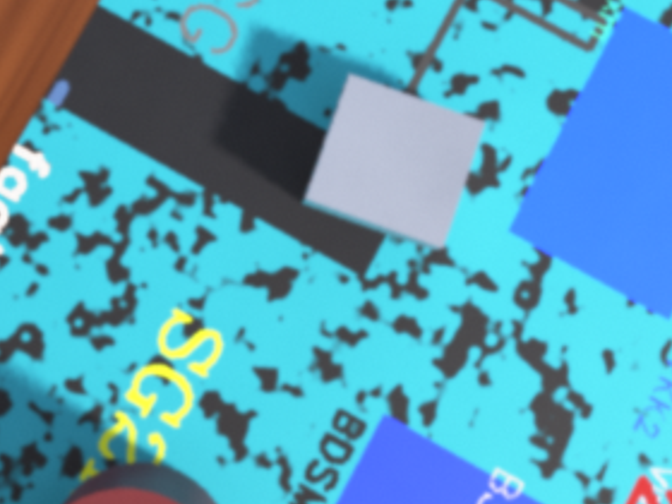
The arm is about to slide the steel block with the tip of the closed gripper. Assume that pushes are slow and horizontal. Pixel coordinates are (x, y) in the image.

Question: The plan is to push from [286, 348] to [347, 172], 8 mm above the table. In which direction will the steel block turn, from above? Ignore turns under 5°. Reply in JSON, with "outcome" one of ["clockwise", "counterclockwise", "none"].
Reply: {"outcome": "clockwise"}
